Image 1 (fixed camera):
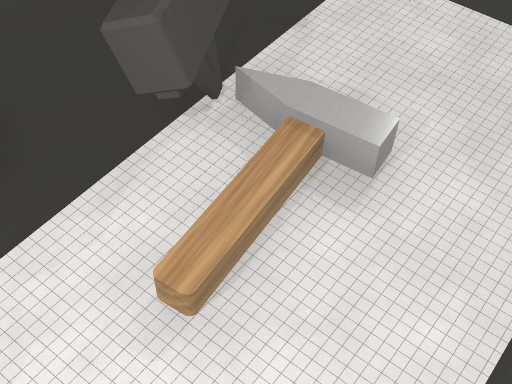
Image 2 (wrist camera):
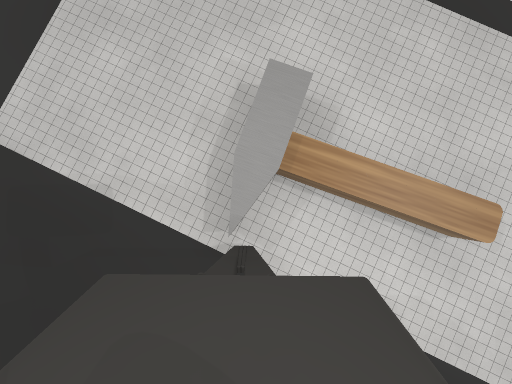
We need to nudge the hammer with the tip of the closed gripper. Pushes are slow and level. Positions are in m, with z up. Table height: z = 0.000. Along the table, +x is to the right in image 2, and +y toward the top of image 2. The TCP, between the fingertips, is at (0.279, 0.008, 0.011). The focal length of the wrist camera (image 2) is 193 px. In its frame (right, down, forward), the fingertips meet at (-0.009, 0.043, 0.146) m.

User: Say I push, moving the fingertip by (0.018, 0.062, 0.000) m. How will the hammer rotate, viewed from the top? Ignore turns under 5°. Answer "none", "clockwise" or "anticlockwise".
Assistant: clockwise

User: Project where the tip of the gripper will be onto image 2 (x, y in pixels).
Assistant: (267, 167)

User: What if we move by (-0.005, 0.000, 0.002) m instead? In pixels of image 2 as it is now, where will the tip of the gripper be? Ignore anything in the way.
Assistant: (237, 249)
